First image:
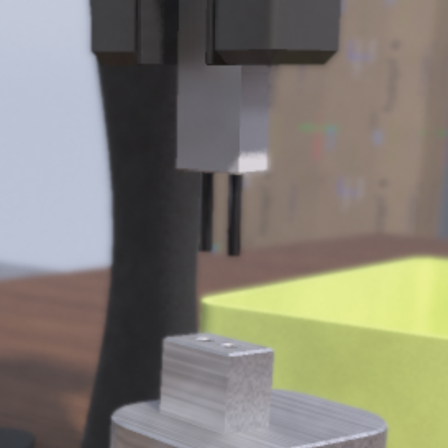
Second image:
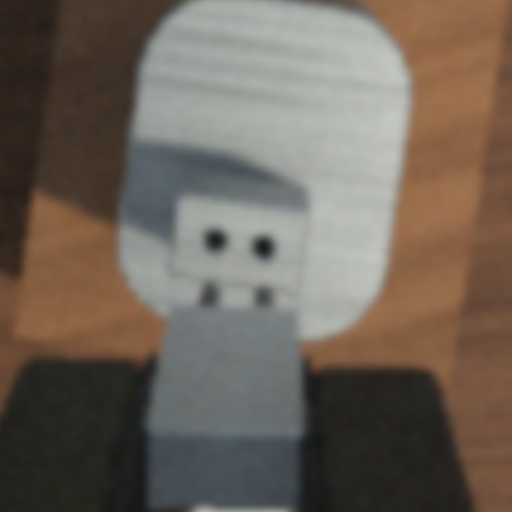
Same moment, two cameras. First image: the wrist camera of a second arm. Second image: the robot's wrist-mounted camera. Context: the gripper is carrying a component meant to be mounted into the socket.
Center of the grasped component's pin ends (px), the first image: (219, 253)
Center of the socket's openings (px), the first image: (218, 342)
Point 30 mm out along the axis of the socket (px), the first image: (230, 130)
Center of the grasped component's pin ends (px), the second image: (237, 293)
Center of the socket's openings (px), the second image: (238, 244)
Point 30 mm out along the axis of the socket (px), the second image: (229, 339)
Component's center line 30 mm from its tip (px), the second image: (226, 433)
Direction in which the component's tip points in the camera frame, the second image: [0.03, -0.10, 0.99]
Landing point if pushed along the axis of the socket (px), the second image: (240, 256)
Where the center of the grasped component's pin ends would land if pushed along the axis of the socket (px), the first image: (214, 343)
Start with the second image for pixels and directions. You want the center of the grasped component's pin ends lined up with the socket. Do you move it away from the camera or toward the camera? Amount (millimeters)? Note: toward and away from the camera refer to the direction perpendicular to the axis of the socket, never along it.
Toward, 1.2 mm
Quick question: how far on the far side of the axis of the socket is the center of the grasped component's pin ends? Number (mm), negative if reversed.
1.2
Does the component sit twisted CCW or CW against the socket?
It sits twisted 7° CCW.
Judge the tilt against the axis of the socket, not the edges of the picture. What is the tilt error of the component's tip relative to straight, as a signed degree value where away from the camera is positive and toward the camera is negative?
-3°
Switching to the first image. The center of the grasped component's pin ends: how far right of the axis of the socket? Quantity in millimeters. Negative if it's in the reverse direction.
-0.6
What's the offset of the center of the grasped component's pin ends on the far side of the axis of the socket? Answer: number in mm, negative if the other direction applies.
-1.1
